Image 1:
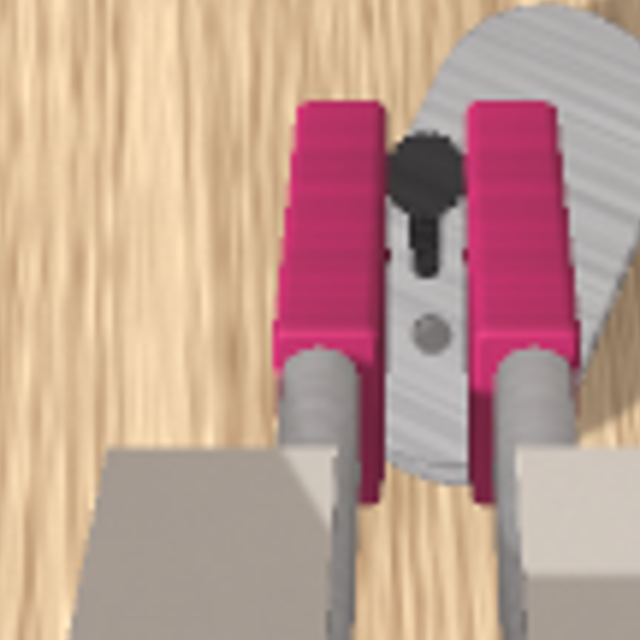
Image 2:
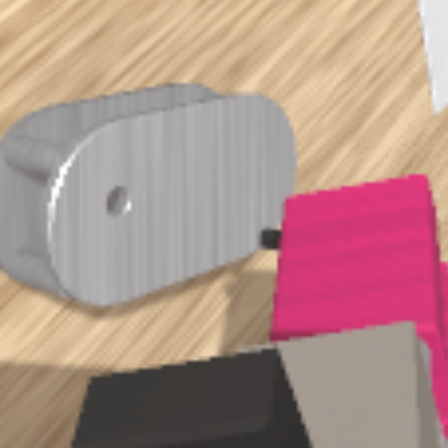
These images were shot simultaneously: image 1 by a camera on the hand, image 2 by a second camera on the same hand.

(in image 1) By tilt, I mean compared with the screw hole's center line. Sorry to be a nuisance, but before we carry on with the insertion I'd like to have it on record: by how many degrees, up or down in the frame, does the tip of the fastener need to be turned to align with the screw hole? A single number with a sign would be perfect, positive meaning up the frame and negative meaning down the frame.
+6°

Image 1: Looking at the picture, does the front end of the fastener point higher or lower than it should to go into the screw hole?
lower

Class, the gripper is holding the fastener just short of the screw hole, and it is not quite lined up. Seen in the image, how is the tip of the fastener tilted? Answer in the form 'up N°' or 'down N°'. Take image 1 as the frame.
down 6°
